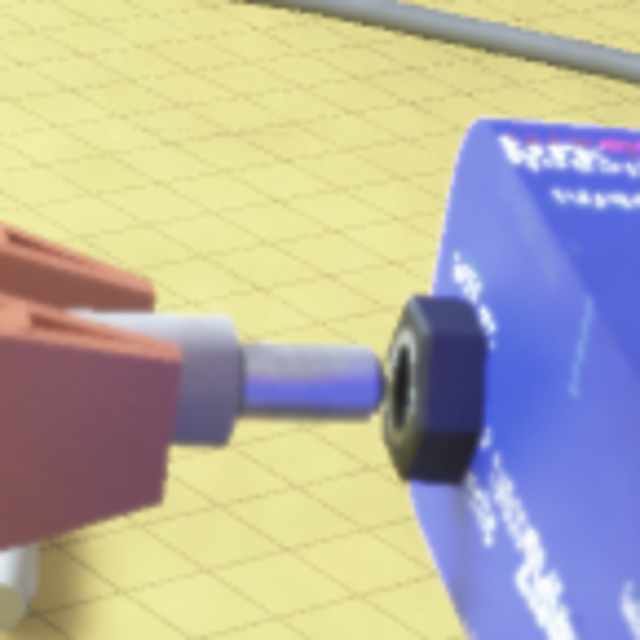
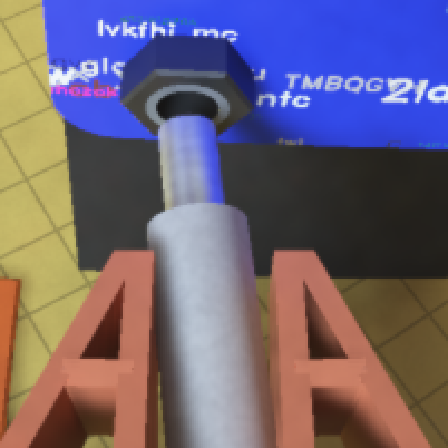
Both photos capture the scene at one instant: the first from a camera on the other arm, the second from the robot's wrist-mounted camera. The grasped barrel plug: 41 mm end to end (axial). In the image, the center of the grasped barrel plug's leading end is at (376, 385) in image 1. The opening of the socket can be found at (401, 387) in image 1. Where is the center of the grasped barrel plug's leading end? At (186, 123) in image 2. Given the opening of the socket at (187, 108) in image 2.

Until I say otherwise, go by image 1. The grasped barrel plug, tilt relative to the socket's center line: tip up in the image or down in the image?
up
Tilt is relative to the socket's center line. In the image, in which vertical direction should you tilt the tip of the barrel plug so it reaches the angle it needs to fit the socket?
Down
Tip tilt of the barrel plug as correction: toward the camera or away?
As correction, the tip should be tilted 5° toward the camera.
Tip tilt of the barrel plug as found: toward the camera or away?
As found, the tip is tilted 5° away from the camera.
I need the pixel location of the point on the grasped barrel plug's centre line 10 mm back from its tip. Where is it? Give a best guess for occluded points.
(237, 382)
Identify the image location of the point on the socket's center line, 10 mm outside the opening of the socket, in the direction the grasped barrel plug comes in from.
(259, 377)
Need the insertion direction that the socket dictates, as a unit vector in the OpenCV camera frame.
[1.00, 0.07, 0.07]
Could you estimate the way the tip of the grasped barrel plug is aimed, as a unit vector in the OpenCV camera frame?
[0.99, 0.02, 0.16]
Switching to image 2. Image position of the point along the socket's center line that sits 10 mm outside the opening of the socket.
(185, 199)
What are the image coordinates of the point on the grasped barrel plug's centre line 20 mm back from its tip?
(207, 319)
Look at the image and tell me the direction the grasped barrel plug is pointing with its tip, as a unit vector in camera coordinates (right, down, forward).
[-0.11, -0.79, 0.60]
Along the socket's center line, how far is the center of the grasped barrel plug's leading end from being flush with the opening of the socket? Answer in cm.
0.18 cm
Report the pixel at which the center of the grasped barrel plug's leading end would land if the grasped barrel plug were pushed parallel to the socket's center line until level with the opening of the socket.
(186, 108)
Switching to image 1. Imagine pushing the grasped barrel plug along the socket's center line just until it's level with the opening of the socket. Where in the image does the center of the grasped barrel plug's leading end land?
(401, 387)
